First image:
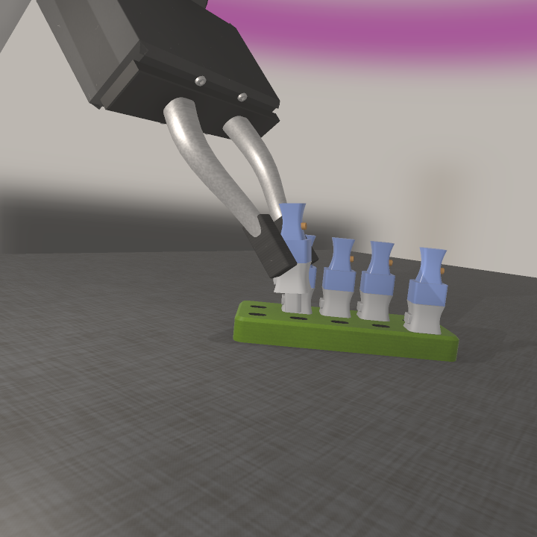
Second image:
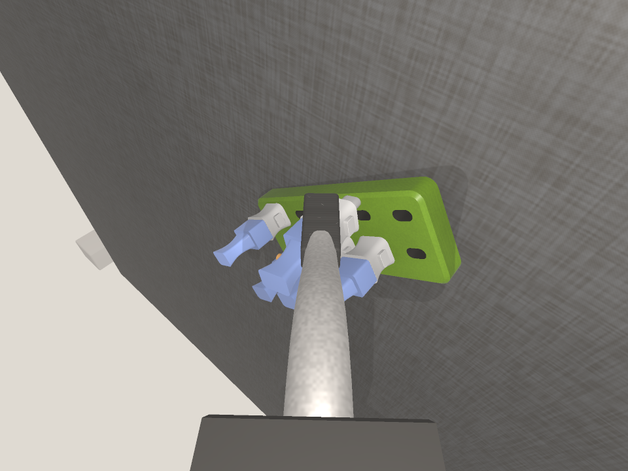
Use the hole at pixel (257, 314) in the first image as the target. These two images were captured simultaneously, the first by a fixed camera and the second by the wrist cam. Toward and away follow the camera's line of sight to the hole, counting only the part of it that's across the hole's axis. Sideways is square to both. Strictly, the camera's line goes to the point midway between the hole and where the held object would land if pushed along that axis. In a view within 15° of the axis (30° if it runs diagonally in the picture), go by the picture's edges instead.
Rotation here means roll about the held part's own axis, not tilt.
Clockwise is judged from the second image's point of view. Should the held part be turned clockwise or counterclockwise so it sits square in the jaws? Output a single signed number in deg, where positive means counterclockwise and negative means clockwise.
-12.0
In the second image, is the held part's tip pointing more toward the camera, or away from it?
Away
